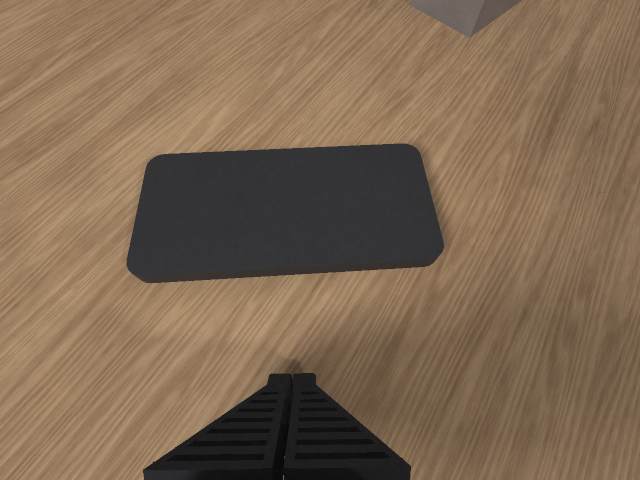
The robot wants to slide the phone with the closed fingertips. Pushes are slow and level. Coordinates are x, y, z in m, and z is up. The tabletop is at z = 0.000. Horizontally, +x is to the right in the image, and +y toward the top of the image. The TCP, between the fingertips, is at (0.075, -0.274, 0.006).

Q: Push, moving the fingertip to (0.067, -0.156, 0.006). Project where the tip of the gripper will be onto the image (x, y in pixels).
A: (285, 172)

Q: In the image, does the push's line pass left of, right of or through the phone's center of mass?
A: Through it

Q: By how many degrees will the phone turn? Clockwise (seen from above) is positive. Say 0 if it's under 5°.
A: 0

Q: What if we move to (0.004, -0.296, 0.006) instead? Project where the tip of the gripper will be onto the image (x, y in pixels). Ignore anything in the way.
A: (117, 443)

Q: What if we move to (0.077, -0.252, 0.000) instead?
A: (299, 337)
